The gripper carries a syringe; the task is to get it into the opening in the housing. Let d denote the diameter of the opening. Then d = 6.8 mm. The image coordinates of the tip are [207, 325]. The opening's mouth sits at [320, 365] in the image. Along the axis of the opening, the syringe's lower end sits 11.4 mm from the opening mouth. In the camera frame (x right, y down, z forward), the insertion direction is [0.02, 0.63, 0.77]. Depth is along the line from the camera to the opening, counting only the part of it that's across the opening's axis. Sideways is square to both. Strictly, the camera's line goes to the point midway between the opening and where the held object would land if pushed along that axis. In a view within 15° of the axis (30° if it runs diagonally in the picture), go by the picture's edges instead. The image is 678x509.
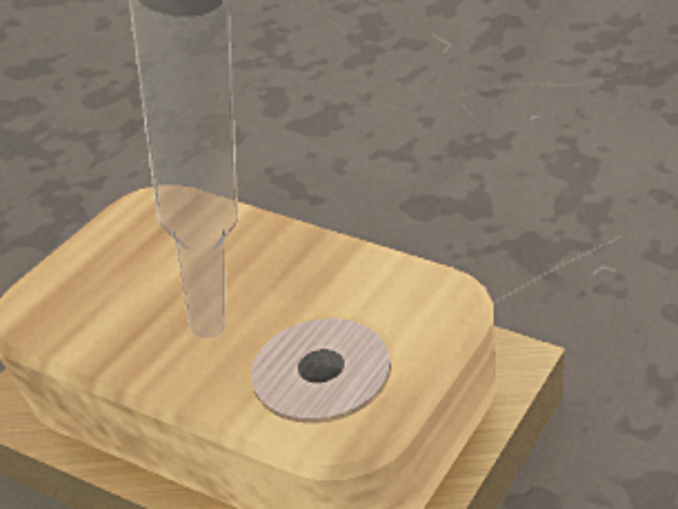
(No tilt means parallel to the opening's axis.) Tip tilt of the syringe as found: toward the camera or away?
As found, the tip is tilted 6° away from the camera.

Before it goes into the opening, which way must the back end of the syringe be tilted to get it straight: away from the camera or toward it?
The back end must be tilted 6° away from the camera.

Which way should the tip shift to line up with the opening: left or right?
right

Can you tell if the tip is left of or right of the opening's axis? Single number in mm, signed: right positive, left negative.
-13

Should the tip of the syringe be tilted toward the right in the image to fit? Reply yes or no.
yes

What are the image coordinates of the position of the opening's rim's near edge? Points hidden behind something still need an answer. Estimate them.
[326, 381]

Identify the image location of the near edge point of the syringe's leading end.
[210, 337]

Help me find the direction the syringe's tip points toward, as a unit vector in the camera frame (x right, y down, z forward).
[-0.19, 0.60, 0.78]

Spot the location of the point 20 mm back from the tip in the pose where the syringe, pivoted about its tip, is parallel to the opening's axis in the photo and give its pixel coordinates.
[160, 199]

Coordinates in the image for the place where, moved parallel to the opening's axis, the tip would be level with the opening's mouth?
[229, 383]
